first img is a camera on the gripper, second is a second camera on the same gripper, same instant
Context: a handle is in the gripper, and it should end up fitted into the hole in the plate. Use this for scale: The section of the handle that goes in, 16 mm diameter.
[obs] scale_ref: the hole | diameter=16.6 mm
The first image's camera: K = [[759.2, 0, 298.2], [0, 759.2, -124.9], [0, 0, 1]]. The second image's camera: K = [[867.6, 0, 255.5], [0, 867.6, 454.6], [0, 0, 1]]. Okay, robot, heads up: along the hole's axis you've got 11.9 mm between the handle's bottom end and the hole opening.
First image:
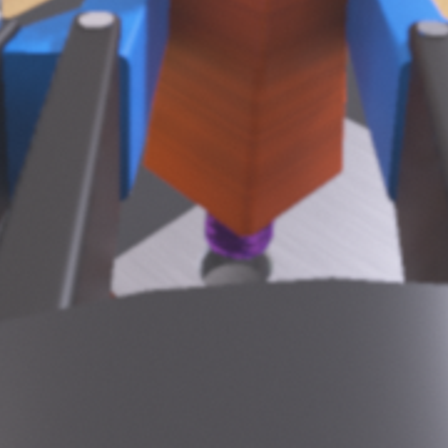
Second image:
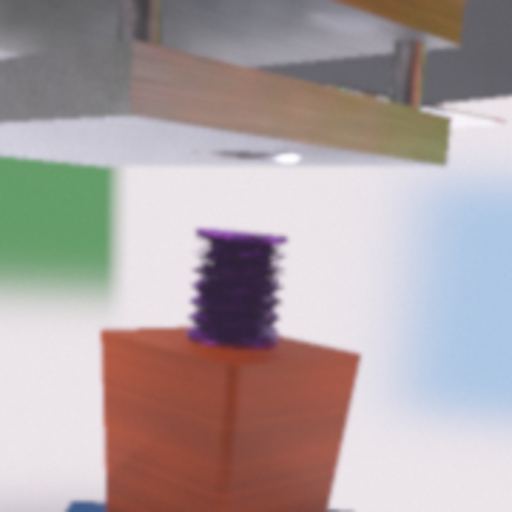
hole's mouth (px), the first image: (235, 264)
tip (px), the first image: (238, 235)
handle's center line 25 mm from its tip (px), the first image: (247, 137)
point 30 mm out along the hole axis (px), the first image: (239, 153)
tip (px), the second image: (242, 231)
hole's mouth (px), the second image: (247, 155)
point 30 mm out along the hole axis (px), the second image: (237, 340)
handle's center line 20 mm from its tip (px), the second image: (231, 354)
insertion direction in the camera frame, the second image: [0.06, -0.96, -0.26]
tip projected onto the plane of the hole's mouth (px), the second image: (246, 153)
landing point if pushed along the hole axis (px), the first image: (236, 279)
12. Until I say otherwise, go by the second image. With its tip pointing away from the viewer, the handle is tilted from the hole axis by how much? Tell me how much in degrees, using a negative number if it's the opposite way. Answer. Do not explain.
-0.7
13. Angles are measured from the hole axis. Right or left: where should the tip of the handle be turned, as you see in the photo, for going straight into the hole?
left
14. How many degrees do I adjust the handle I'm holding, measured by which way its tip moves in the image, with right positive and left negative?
-2.4°
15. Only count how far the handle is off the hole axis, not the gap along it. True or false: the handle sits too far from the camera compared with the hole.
False
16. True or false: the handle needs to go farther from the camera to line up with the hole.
True
